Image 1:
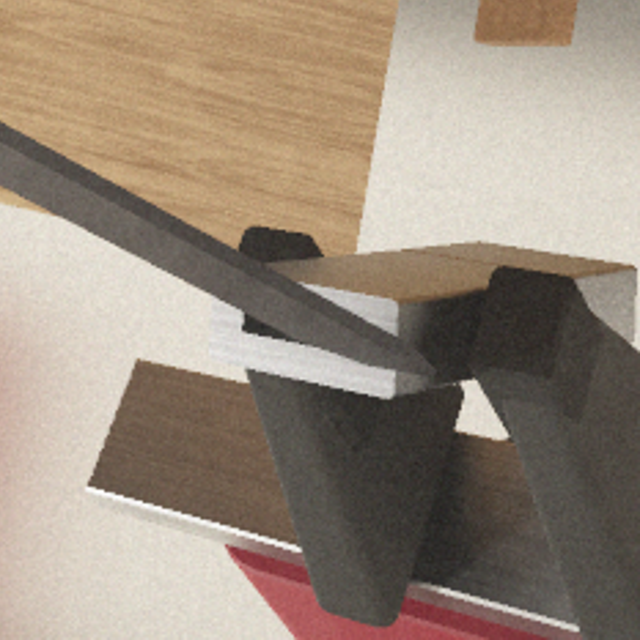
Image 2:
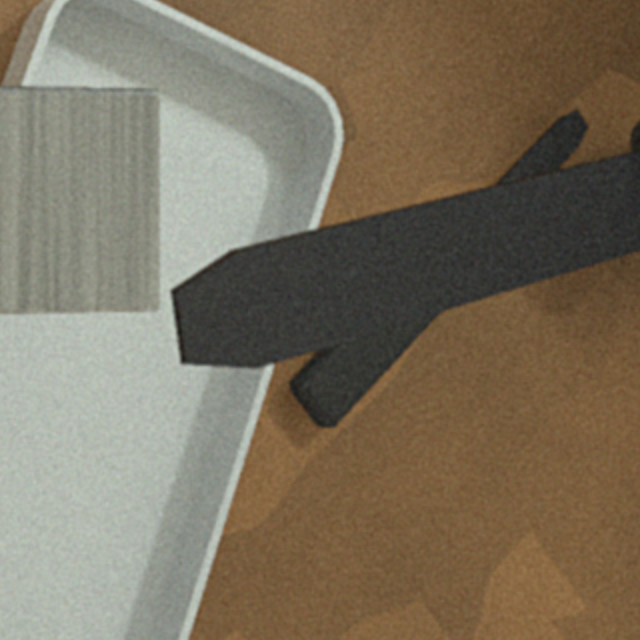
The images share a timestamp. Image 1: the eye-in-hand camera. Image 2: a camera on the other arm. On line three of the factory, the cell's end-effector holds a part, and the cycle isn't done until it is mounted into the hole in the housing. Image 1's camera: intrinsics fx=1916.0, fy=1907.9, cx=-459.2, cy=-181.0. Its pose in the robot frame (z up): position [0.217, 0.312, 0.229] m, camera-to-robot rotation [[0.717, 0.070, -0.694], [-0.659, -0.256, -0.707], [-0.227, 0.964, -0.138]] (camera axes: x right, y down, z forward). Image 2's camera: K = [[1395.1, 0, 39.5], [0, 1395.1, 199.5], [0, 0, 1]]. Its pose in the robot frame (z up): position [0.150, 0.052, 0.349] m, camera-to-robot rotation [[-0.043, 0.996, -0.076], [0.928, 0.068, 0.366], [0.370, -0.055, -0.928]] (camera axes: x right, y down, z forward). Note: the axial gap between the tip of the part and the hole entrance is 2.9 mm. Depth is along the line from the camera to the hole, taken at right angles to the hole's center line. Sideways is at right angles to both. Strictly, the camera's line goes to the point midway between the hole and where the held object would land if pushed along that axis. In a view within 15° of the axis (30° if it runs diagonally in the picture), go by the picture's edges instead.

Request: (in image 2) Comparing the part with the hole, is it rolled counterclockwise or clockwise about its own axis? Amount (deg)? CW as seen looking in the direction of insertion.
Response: counterclockwise, 1°

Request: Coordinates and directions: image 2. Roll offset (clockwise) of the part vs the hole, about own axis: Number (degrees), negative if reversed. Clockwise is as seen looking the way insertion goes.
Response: -1

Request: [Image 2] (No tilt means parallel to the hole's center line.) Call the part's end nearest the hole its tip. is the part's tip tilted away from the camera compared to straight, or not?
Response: no

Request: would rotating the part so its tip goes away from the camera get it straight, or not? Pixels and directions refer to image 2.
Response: yes

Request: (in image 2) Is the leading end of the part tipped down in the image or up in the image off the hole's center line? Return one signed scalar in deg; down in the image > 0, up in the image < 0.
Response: 11

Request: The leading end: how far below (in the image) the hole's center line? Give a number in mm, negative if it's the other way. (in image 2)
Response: 11.6

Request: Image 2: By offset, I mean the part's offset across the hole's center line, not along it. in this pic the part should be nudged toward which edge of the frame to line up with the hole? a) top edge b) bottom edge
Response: a
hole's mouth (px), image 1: (300, 331)
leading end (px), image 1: (400, 367)
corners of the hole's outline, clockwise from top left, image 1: (243, 306), (360, 329), (359, 356), (241, 332)
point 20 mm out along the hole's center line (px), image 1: (204, 346)
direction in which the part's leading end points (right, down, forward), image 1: [0.76, 0.43, 0.48]
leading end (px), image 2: (177, 327)
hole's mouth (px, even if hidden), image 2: (143, 199)
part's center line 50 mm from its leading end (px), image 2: (533, 229)
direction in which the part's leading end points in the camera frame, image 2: [-0.83, 0.17, -0.53]
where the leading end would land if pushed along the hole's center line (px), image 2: (146, 328)
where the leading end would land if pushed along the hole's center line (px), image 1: (413, 365)

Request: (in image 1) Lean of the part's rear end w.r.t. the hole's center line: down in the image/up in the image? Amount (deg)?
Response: up, 22°

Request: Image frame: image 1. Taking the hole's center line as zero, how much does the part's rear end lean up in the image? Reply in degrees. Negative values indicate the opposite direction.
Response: 22
